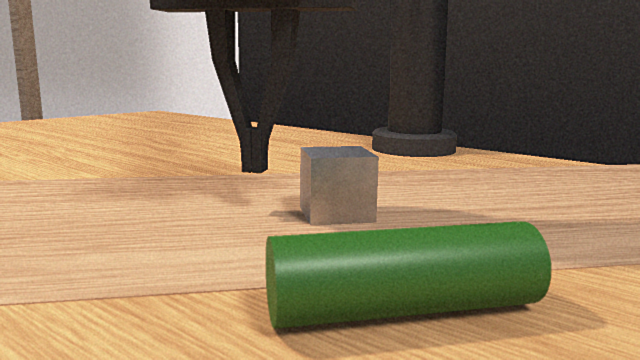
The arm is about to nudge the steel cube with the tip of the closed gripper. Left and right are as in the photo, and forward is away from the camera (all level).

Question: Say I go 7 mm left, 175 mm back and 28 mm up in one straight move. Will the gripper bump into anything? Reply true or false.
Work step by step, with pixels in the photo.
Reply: Path of the gripper's tip: [254, 171] to [153, 202]
Height above the table: 26 mm to 54 mm
Nothing is in the way.
Answer: false
